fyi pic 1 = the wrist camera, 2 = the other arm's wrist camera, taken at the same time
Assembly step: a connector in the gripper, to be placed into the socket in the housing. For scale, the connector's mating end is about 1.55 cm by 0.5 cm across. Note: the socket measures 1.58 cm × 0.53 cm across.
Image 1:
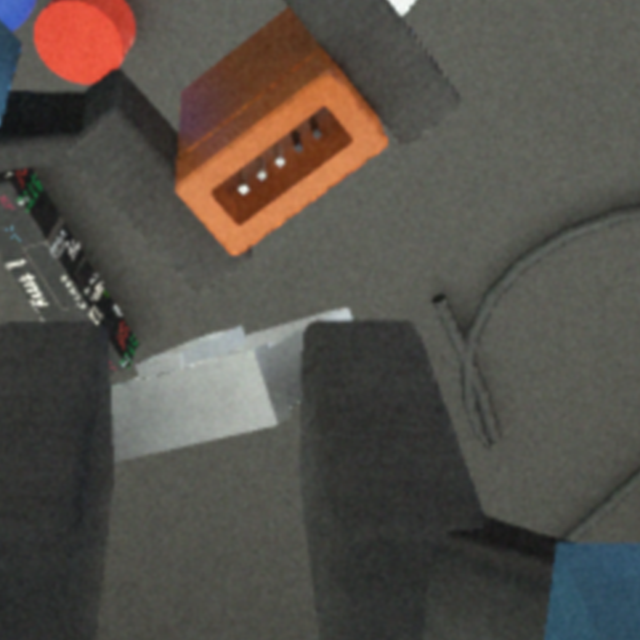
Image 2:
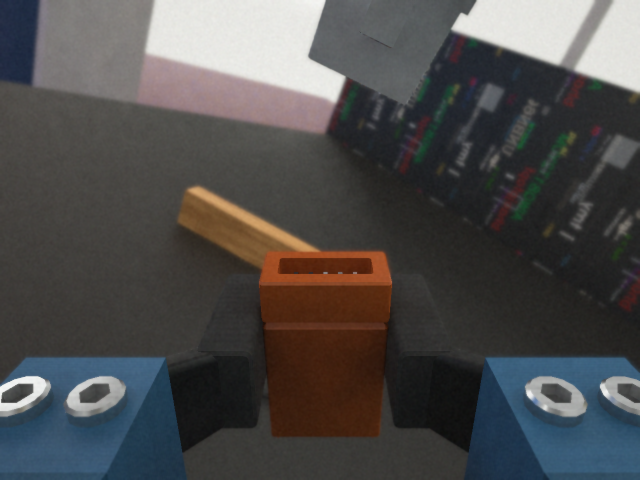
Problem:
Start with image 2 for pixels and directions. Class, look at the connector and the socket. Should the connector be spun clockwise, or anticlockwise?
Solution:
anticlockwise

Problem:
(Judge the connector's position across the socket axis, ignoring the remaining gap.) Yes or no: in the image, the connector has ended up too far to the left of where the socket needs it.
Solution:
No

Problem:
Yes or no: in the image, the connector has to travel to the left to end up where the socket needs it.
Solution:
Yes

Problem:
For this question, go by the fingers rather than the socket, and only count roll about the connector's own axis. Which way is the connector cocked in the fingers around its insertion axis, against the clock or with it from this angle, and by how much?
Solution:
Against the clock, 22°

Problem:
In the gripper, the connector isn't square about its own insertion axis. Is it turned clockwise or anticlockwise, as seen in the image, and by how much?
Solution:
anticlockwise, 22°

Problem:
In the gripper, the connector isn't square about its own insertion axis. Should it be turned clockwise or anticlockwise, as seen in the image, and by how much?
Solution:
clockwise, 22°

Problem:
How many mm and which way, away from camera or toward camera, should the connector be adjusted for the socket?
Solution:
3.8 mm toward the camera.

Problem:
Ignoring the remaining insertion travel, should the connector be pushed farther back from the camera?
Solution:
No.

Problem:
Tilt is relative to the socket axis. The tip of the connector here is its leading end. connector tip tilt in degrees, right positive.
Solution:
-19

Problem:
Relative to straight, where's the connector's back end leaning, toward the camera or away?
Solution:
It's leaning toward the camera.
